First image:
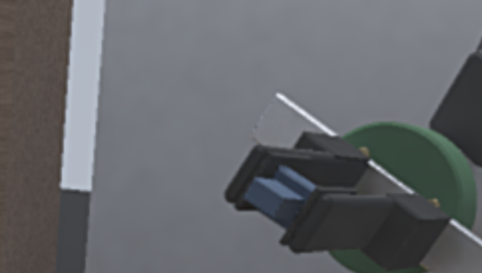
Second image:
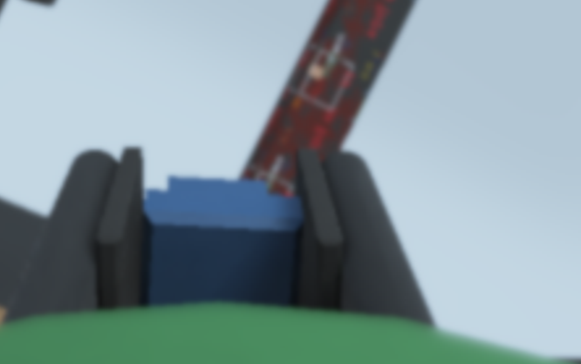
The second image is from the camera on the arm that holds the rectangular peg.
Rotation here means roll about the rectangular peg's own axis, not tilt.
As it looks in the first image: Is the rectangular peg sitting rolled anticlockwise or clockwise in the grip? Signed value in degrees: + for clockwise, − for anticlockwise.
-3
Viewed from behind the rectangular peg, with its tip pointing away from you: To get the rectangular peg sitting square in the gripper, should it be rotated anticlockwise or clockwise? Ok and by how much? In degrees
3 deg anticlockwise
